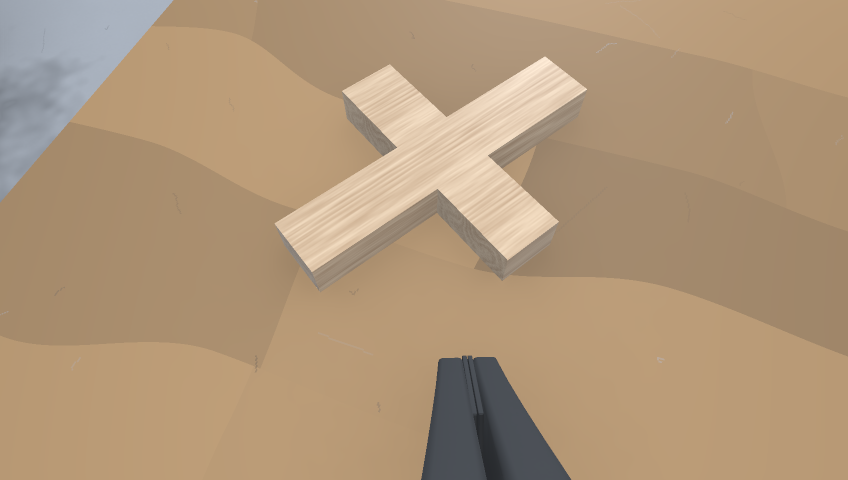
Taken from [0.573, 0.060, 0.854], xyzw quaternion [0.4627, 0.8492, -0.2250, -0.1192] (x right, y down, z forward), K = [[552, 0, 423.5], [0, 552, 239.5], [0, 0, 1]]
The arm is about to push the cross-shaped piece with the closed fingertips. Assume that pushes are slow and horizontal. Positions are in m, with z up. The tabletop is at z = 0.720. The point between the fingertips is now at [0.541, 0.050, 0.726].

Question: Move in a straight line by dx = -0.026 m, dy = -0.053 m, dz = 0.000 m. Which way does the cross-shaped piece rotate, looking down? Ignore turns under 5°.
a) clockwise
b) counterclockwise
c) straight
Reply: a
